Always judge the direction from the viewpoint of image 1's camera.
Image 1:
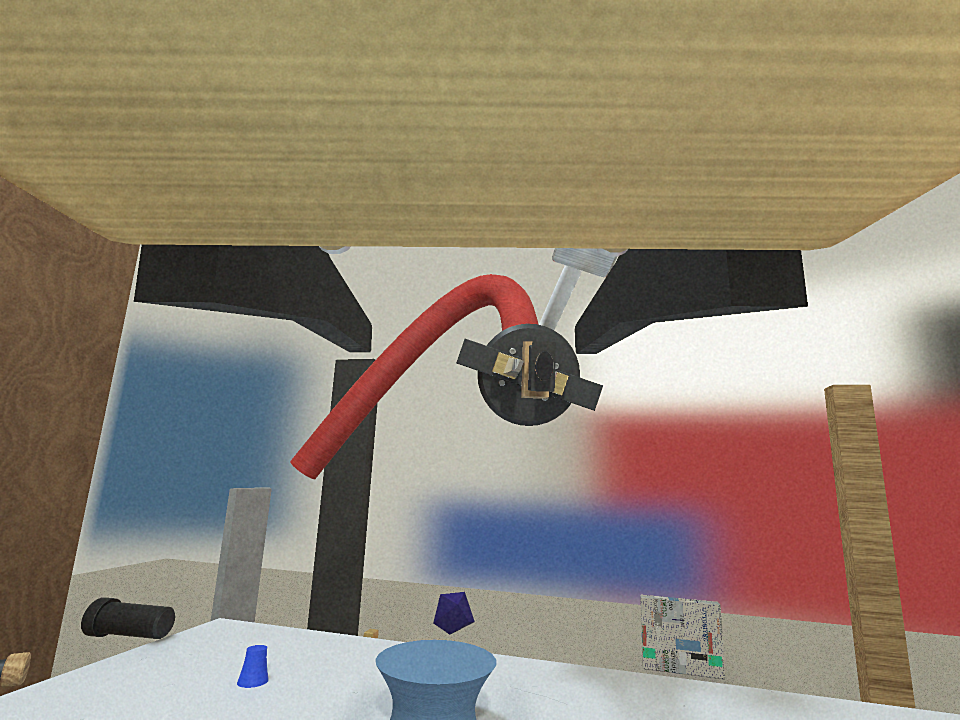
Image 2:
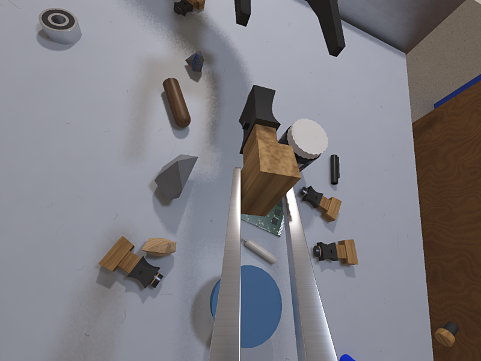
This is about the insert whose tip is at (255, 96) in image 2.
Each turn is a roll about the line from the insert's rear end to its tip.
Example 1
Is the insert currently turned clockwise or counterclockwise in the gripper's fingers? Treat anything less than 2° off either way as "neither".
Counterclockwise
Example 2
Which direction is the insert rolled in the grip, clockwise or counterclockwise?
Counterclockwise
